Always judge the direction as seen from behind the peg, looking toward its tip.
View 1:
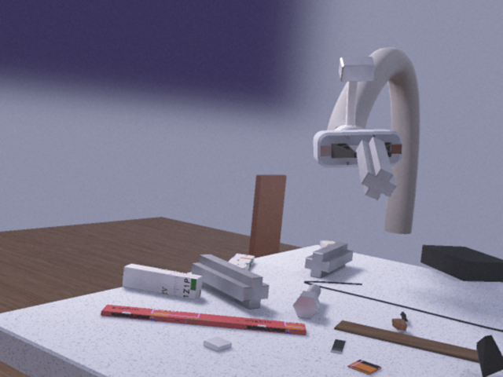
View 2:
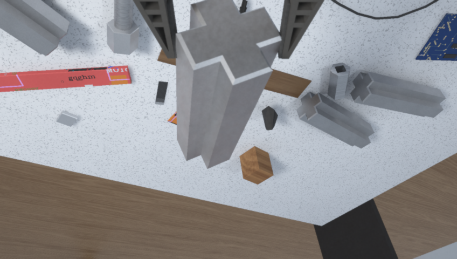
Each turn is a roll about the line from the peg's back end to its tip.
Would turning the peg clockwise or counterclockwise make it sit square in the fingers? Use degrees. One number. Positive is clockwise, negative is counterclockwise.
26
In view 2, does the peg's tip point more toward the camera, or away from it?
Away
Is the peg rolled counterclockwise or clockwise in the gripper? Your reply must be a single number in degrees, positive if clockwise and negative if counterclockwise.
-26
